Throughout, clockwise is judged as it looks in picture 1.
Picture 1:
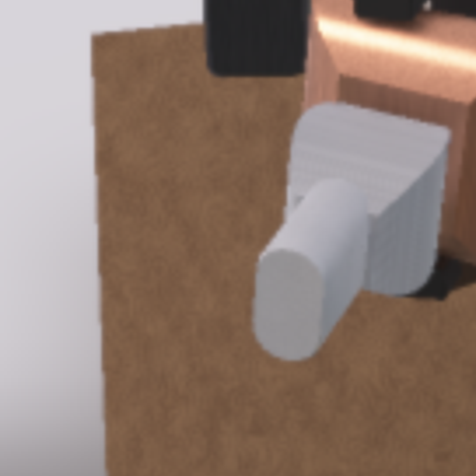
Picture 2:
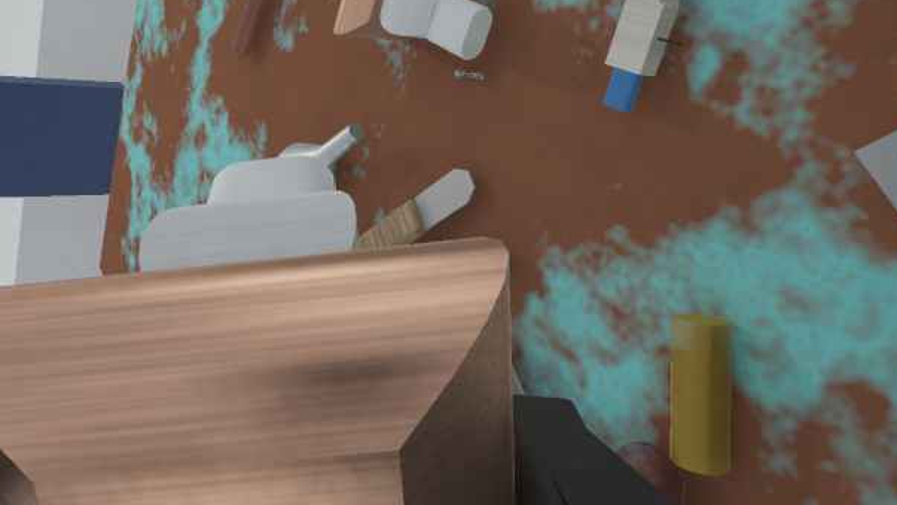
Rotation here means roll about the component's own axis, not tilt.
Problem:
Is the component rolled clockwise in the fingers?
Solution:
Yes
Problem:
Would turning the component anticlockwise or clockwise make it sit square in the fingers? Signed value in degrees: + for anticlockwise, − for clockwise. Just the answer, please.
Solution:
12
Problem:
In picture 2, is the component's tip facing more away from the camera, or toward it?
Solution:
Away
